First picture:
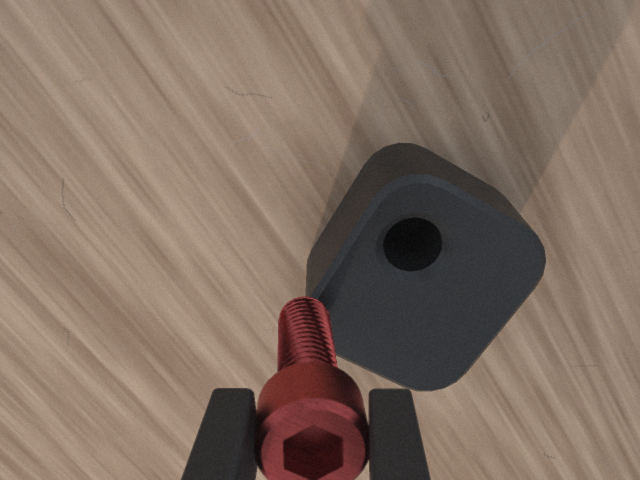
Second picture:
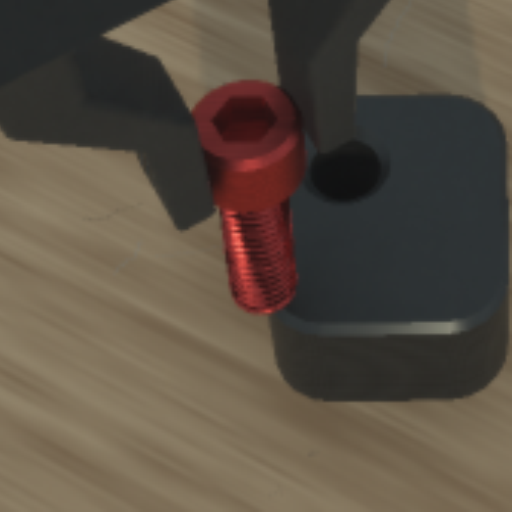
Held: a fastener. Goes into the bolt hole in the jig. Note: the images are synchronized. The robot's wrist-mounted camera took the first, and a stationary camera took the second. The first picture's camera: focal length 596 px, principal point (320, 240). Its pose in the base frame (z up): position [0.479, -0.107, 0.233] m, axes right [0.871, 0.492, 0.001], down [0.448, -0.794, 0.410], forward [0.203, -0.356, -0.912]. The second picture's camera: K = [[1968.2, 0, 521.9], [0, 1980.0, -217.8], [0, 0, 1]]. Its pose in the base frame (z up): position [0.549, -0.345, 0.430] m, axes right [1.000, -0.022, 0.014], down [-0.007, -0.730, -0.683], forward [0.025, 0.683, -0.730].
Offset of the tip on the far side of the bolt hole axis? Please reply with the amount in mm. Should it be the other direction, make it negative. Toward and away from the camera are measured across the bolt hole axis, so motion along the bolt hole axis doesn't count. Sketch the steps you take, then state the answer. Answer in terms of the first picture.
The first picture: tip at (304, 318), bolt hole at (414, 248)
The second picture: tip at (263, 287), bolt hole at (344, 163)
Let g be the gap along the axis, d the offset away from the first picture's camera, and s the offset to the right in the first picture
s ≈ -26.4 mm
In the first picture it looks 7.2 mm out along the axis: 0.45 g + 0.87 d + 0.2 s = 7.2
In the second picture it looks -19.5 mm out along the axis: 0.54 g - 0.73 d + 0.43 s = -19.5
Solving: g = 2.5 mm, d = 13.0 mm
=> +13.0
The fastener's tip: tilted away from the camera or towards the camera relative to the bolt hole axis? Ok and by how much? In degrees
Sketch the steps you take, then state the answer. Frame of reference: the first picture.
Tip at (304, 318)
30 mm back along its center line: (309, 394)
If it were straight, that would be at (300, 406)
The difference has a component of 9.8 px towards the camera
At about 4.45 px/mm, that's 9.8 / 4.45 = 2.2 mm
Its tail end leans asin(2.2 / 30) = 4° that way, so its tip points away from the camera
=> 4 degrees away
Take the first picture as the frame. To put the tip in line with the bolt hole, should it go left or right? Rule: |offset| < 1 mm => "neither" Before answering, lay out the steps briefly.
Tip at (304, 318), bolt hole at (414, 248)
Gap along the axis ≈ 2.3 mm
Pushed straight in, it lands at (304, 313)
Its miss has a component of 116.8 px left
Scale that way ≈ 4.43 px/mm
Offset = 116.8 / 4.43 = 26.4 mm
=> Right
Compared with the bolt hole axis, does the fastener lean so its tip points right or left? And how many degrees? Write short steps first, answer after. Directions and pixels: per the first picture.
Tip at (304, 318)
30 mm back along its center line: (309, 394)
If it were straight, that would be at (300, 406)
The difference has a component of 10.7 px right
At about 5.48 px/mm, that's 10.7 / 5.48 = 2.0 mm
Its tail end leans asin(2.0 / 30) = 4° that way, so its tip points left
=> 4 degrees left
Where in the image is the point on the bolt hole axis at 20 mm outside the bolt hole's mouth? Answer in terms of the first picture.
(429, 293)
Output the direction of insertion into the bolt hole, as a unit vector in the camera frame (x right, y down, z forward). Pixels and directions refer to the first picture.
[0.00, -0.41, 0.91]
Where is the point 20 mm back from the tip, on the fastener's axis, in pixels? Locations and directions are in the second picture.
(255, 218)
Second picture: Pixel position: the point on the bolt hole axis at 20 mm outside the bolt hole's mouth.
(338, 102)
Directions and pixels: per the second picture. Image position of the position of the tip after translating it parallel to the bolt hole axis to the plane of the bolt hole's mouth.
(264, 293)
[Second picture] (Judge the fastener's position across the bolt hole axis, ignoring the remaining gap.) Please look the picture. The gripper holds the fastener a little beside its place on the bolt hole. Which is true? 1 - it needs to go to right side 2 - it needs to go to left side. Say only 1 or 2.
1
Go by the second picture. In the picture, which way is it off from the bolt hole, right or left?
left
